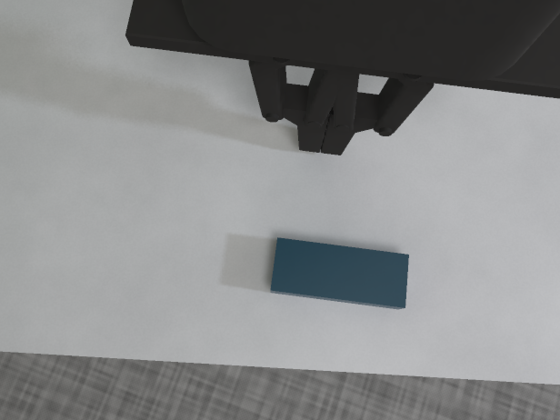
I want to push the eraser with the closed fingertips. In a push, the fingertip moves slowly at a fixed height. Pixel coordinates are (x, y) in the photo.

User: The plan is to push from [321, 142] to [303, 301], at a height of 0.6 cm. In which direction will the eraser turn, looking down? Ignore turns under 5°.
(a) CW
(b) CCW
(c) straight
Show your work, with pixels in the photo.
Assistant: In the photo, it goes mostly down.
The center of mass is at [338, 273].
The push's line passes left of the center of mass.
Pushing down, left of the center of mass, turns it counterclockwise.
Answer: b
